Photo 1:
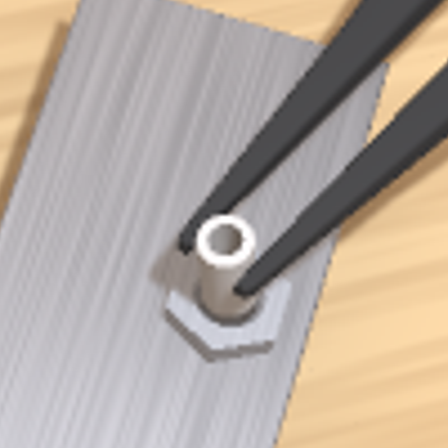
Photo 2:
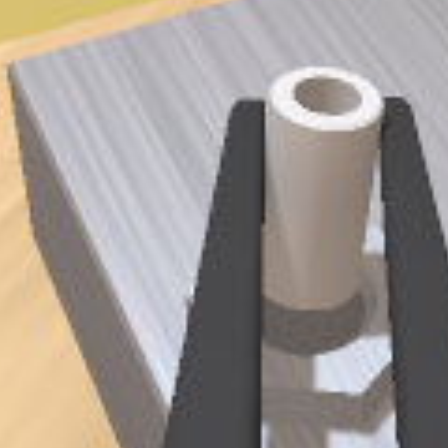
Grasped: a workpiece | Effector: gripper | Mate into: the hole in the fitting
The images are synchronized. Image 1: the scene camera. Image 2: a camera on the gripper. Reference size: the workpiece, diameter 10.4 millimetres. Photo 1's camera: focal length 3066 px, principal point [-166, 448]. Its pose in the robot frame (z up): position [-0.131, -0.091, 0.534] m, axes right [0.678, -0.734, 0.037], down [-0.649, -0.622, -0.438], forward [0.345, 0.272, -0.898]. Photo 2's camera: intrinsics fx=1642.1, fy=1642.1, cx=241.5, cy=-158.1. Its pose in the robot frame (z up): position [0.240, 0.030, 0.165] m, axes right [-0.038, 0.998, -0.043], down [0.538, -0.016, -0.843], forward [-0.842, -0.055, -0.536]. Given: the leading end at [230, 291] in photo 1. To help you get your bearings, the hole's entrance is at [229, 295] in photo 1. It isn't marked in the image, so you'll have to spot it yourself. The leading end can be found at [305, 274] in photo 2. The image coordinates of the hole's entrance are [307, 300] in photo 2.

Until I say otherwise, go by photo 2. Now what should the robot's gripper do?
Tilt the workpiece's upper end 7 degrees left and 9 degrees to the near side, pivoting on its leading end. Shift the workpiece 0.7 mm to the near side. Then push it straight in.
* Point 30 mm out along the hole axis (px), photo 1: [255, 212]
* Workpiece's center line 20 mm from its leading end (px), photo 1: [225, 240]
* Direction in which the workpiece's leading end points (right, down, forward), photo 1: [0.16, 0.40, 0.90]
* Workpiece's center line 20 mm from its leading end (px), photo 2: [327, 96]
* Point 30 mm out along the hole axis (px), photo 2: [299, 60]
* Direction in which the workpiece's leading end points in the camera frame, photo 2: [-0.08, 0.91, 0.40]
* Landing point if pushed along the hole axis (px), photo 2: [305, 295]
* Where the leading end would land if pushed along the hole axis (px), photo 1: [227, 298]
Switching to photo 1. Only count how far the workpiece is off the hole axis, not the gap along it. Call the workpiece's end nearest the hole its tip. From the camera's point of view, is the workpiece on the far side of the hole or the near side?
The near side
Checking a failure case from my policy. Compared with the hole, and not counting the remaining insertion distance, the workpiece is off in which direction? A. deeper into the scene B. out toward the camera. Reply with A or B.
B
